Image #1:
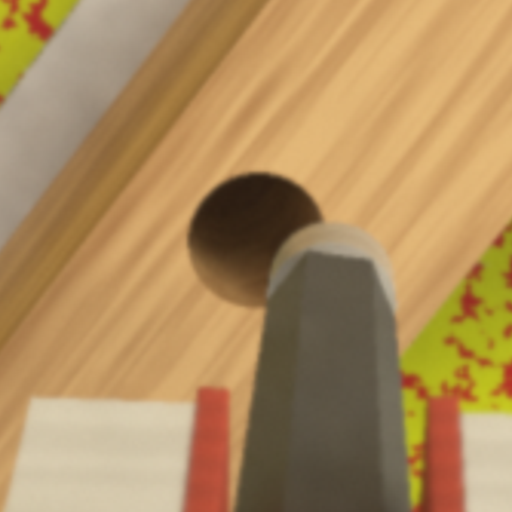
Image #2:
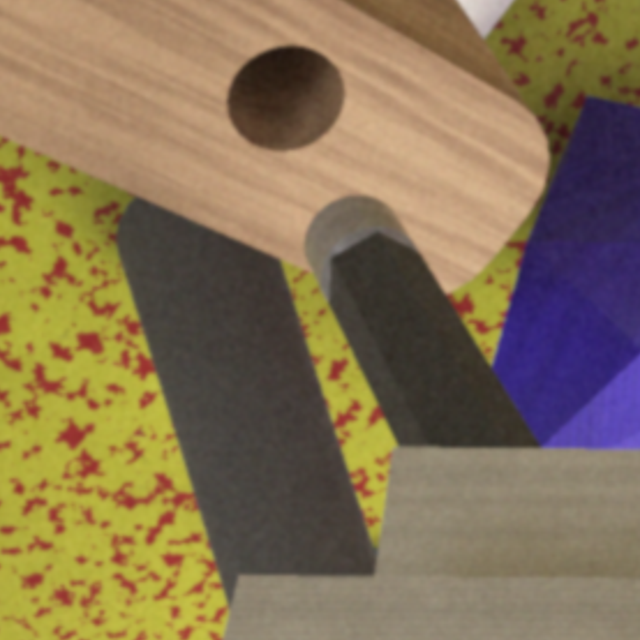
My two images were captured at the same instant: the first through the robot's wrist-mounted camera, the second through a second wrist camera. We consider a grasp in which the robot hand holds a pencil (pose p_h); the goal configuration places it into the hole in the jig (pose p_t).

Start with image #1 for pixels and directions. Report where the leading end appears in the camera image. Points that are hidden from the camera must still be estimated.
[332, 279]
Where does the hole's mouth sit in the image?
[257, 240]
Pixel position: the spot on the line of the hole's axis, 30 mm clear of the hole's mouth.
[292, 323]
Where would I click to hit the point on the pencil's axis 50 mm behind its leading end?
[325, 478]
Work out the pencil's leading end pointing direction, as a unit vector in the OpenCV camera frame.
[0.03, -0.27, 0.96]
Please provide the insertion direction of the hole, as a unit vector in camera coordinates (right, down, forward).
[-0.11, -0.27, 0.96]
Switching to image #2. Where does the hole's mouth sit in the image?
[286, 99]
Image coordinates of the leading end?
[351, 237]
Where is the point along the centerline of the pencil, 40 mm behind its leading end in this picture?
[462, 436]
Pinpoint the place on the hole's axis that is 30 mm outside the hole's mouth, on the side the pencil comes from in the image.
[351, 245]
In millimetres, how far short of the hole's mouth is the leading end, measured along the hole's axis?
23 mm
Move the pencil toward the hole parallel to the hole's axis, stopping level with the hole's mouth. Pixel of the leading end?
[303, 130]
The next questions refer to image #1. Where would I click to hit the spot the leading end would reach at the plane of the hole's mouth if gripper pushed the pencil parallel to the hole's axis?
[301, 222]
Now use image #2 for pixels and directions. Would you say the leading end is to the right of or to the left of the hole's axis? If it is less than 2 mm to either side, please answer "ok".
ok
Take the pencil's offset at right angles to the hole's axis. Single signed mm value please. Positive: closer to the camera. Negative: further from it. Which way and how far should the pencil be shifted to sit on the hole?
5
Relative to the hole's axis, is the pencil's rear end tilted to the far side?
no
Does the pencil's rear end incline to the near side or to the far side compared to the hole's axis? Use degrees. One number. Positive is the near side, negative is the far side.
7.7
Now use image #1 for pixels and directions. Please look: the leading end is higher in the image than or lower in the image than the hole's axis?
higher
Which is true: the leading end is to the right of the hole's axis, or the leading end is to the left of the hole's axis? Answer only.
right
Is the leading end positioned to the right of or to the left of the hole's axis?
right
